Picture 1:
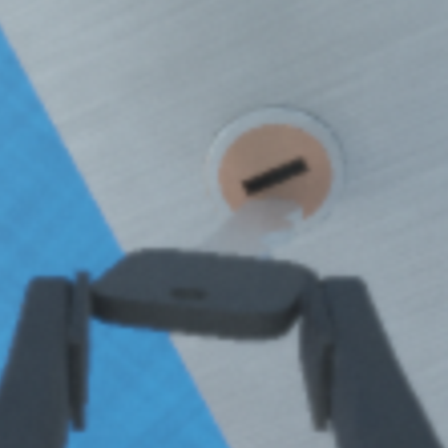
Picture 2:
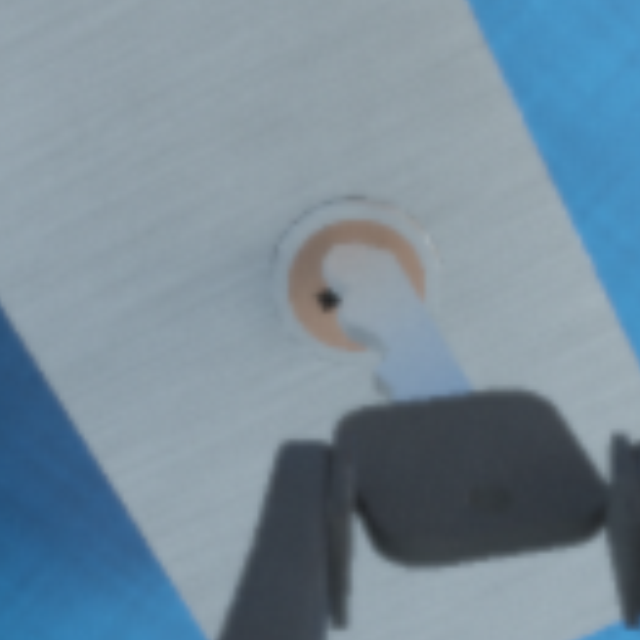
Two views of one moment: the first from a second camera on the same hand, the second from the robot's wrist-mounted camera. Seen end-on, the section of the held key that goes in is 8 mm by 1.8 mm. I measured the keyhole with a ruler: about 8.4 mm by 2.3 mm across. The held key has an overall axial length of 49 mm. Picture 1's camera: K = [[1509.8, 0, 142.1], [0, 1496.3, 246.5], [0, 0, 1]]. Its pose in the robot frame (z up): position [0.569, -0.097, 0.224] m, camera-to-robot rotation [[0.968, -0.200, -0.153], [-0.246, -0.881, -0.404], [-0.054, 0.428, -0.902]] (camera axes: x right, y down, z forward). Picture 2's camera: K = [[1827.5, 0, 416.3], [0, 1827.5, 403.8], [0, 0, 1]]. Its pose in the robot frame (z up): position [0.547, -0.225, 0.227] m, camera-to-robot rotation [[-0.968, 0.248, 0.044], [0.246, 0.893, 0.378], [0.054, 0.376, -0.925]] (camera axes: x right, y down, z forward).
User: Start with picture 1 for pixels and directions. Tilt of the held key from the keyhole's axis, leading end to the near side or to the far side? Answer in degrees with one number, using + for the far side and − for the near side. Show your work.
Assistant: Leading end at (282, 206)
30 mm back along its center line: (226, 267)
If it were straight, that would be at (291, 320)
The difference has a component of 51.7 px to the near side
At about 8.42 px/mm, that's 51.7 / 8.42 = 6.1 mm
Its back end leans asin(6.1 / 30) = 12° that way, so its leading end points to the far side
Answer: 12
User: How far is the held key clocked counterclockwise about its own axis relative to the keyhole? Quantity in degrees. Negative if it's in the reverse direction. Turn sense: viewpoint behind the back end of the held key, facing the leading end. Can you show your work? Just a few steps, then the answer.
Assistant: Across its leading end, its midline runs from (273, 205) to (292, 207)
Matched to the keyhole, that would run from (273, 209) to (291, 203)
So it's rolled about 26° clockwise
Answer: -26
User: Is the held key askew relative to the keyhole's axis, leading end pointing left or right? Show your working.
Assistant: Leading end at (282, 206)
30 mm back along its center line: (226, 267)
If it were straight, that would be at (291, 320)
The difference has a component of 60.7 px left
At about 9.56 px/mm, that's 60.7 / 9.56 = 6.3 mm
Its back end leans asin(6.3 / 30) = 12° that way, so its leading end points right
Answer: right
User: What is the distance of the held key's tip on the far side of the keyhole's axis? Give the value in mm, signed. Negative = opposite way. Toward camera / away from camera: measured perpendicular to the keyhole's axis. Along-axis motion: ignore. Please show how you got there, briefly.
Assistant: Picture 1: leading end at (282, 206), keyhole at (275, 176)
Picture 2: leading end at (345, 251), keyhole at (356, 285)
Let g be the gap along the axis, d the offset away from picture 1's camera, and s the offset to the right in picture 1
s ≈ 0.7 mm
In picture 1 it looks 3.8 mm out along the axis: 0.39 g + 0.92 d = 3.8
In picture 2 it looks -3.4 mm out along the axis: 0.32 g - 0.95 d + 0.04 s = -3.4
Solving: g = 0.7 mm, d = 3.8 mm
Answer: 3.8
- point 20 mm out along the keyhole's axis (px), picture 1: (279, 245)
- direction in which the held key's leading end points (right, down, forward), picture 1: [0.28, -0.24, 0.93]
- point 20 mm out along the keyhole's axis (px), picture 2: (362, 356)
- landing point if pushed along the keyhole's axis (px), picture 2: (345, 250)
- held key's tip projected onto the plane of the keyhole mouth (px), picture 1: (282, 204)
